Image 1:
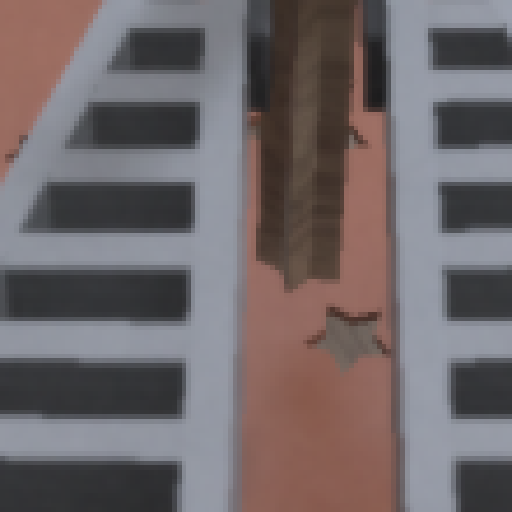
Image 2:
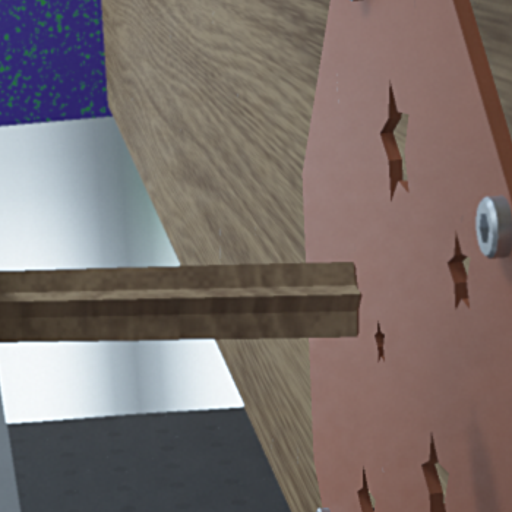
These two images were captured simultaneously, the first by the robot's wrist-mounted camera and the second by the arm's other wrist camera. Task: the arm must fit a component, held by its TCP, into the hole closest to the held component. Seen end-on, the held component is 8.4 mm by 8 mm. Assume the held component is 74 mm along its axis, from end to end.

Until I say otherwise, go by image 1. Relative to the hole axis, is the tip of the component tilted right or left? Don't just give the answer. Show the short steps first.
Tip at (301, 262)
30 mm back along its center line: (311, 44)
If it were straight, that would be at (299, 56)
The difference has a component of 12.4 px right
At about 11.48 px/mm, that's 12.4 / 11.48 = 1.1 mm
Its back end leans asin(1.1 / 30) = 2° that way, so its tip points left
=> left
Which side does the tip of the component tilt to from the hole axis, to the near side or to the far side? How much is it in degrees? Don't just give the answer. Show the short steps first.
If it were straight, the component would be seen about 37° from end-on
It's seen about 39° from end-on
Its back end leans 39 - 37 = 2° to the far side, so its tip points to the near side
=> near side, 2°
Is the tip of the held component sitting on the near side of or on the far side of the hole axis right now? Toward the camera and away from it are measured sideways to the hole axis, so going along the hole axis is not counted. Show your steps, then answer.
Image 1: tip at (301, 262), hole at (349, 337)
Image 2: tip at (355, 301), hole at (459, 274)
Let g be the gap along the axis, d the offset away from image 1's camera, and s the offset to the right in image 1
s ≈ -4.7 mm
In image 1 it looks 7.2 mm out along the axis: 0.57 g + 0.82 d + 0.02 s = 7.2
In image 2 it looks 10.9 mm out along the axis: 0.97 g + 0.19 d - 0.18 s = 10.9
Solving: g = 10.0 mm, d = 2.0 mm
=> far side
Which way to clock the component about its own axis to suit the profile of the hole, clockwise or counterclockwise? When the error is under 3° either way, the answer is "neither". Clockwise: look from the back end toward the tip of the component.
counterclockwise
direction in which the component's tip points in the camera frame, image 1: [-0.01, 0.75, 0.66]
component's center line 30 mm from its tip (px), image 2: (81, 307)
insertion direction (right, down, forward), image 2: [0.99, -0.08, -0.11]
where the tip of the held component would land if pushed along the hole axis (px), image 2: (449, 294)
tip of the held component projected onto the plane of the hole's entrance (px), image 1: (302, 321)
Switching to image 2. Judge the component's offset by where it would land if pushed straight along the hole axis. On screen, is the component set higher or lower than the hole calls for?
lower
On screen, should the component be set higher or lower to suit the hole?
higher
